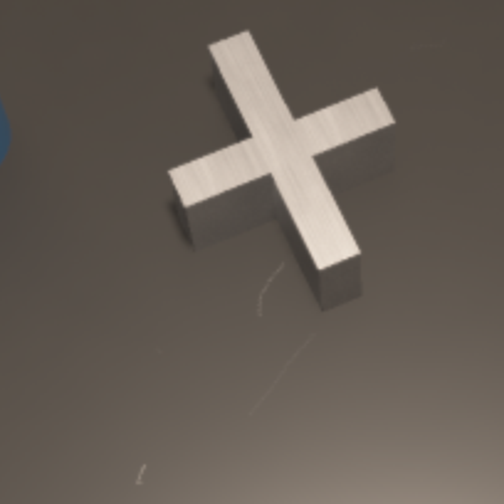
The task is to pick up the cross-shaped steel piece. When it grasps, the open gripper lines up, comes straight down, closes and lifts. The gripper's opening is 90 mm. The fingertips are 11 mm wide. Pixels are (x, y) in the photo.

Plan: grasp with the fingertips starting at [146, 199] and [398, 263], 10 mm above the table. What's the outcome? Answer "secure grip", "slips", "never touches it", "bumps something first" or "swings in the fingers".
secure grip
